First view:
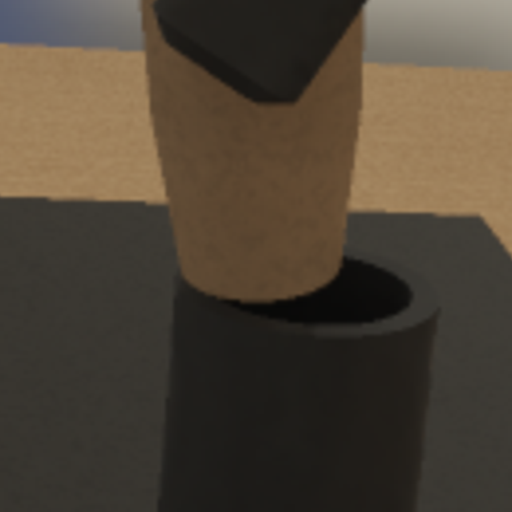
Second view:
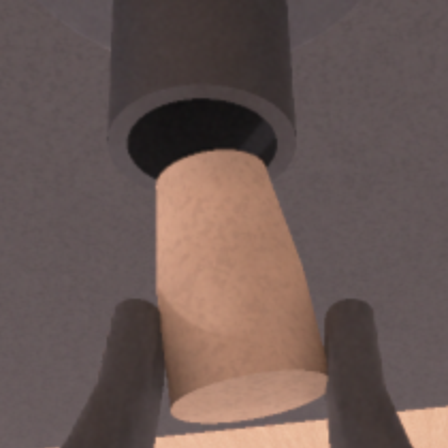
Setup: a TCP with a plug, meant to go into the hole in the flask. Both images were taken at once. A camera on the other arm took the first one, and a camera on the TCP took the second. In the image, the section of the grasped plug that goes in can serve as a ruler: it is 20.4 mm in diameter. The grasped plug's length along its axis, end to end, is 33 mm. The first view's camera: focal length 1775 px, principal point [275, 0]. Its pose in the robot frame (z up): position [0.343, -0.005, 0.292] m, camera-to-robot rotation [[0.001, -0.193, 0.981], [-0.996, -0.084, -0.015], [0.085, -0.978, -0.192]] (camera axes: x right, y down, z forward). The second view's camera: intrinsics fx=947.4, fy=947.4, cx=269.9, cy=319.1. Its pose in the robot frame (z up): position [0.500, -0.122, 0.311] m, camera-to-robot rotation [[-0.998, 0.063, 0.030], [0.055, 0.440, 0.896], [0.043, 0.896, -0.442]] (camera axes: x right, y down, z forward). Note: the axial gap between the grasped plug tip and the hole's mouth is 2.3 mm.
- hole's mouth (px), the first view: [307, 285]
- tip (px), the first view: [260, 262]
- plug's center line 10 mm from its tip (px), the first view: [257, 170]
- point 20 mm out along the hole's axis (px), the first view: [326, 92]
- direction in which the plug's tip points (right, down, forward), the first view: [0.03, 0.95, 0.32]
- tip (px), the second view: [211, 180]
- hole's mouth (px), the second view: [202, 147]
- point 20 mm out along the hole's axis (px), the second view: [204, 271]
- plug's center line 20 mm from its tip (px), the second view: [235, 307]
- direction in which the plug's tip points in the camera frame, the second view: [-0.18, -0.92, 0.34]
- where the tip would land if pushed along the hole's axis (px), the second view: [211, 167]
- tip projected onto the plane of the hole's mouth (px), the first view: [259, 283]
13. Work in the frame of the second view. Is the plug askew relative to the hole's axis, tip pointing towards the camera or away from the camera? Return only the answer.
towards
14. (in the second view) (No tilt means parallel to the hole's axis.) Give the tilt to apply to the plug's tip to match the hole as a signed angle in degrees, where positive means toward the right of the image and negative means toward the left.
+8°
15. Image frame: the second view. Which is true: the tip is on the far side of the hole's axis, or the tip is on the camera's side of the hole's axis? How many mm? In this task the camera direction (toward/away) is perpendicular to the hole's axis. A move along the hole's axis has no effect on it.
4.8 mm to the far side
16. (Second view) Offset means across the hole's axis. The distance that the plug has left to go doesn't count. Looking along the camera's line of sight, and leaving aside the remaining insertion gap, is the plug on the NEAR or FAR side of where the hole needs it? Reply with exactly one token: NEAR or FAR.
FAR
